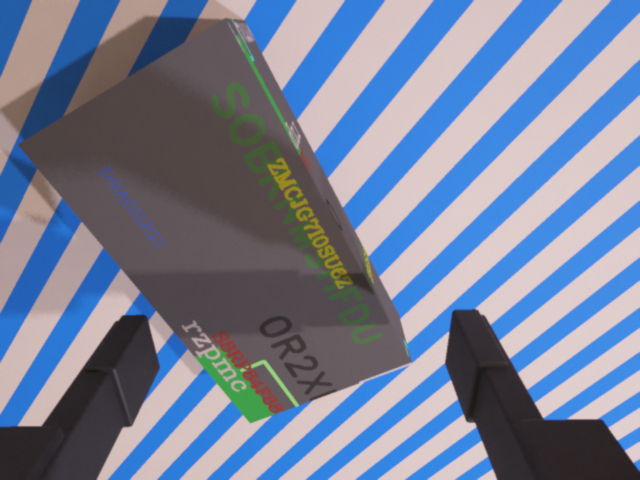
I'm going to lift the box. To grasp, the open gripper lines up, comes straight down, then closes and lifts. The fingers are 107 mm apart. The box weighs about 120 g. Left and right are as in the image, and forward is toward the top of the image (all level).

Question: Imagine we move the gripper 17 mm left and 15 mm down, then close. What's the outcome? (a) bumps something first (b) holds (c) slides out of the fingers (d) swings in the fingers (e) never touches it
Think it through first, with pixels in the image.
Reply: Open fingertips: (125, 316) and (393, 312)
Their height above the table: 47 mm
Way in: clear.
Between the pads: nothing. They close 10 mm short of it.
Answer: e

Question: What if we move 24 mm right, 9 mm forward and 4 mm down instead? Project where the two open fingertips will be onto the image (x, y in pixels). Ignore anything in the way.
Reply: (218, 316) and (514, 311)

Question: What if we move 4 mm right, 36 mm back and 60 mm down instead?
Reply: (213, 321) and (415, 317)
